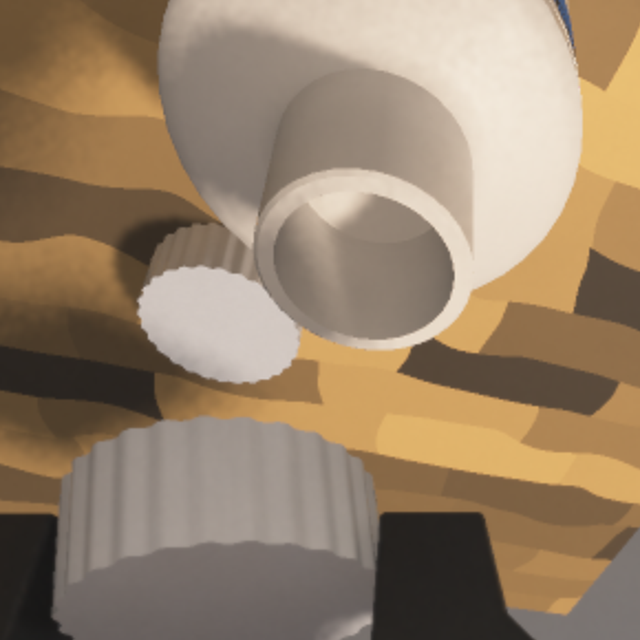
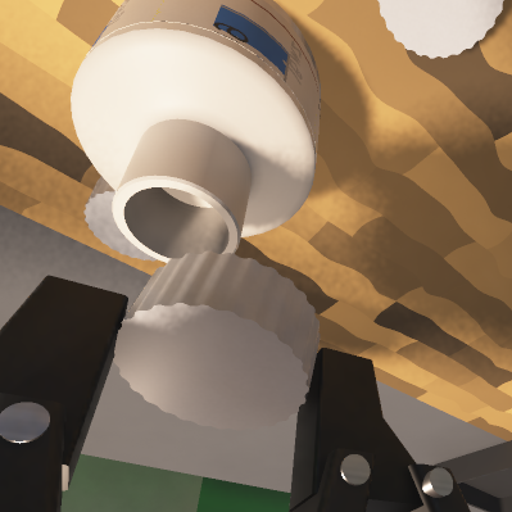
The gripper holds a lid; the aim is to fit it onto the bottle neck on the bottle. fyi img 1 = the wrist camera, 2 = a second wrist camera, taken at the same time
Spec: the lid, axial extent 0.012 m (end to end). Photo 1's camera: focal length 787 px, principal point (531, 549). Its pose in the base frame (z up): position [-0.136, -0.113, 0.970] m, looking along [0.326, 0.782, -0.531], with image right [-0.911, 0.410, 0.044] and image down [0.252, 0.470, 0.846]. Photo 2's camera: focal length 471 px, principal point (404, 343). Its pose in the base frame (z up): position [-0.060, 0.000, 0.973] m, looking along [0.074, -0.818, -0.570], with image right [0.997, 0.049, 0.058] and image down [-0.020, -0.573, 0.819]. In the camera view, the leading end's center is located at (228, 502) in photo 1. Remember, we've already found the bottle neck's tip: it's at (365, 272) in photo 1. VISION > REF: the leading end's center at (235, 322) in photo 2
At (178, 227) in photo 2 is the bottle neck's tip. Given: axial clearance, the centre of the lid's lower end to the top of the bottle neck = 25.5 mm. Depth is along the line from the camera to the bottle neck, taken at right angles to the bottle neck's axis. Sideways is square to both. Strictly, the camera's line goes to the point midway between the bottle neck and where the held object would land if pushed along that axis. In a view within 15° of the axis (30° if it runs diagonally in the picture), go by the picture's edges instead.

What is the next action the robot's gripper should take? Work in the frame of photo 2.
Tilt the lid's tail end 8.8° right and 6.9° away from the camera, pivoting on its leading end. Move the lid 13.3 mm left and 7.4 mm away from the camera. Then guide it straight on.
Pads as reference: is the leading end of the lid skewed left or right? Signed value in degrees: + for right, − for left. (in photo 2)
9.2
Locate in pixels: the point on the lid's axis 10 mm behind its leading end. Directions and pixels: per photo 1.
(231, 592)
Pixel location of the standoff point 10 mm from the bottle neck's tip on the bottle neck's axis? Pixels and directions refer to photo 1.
(359, 336)
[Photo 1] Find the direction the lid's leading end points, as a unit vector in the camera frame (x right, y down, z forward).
[-0.20, -0.89, 0.42]
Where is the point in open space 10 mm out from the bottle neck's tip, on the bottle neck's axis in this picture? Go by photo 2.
(167, 263)
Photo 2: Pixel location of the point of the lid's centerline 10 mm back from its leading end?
(217, 365)
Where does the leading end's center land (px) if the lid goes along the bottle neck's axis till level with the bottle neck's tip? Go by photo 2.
(253, 223)
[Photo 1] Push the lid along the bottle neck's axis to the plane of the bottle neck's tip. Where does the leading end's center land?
(263, 327)
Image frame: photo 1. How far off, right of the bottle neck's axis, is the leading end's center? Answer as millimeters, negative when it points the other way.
-10.1
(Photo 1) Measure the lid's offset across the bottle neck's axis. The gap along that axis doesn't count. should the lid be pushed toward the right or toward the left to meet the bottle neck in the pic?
toward the right
